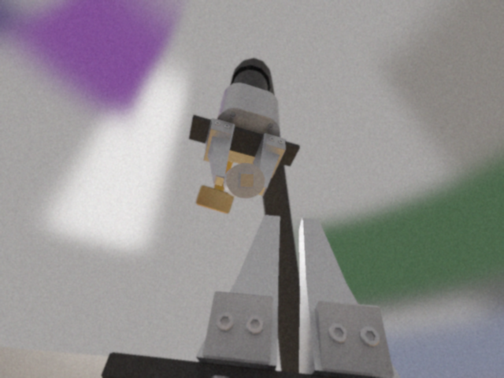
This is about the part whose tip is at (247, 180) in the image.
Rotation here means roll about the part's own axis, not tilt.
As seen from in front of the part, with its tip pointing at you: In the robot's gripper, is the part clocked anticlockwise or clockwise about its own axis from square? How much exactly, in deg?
Anticlockwise, 11.6°
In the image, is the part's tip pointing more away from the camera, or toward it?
Toward
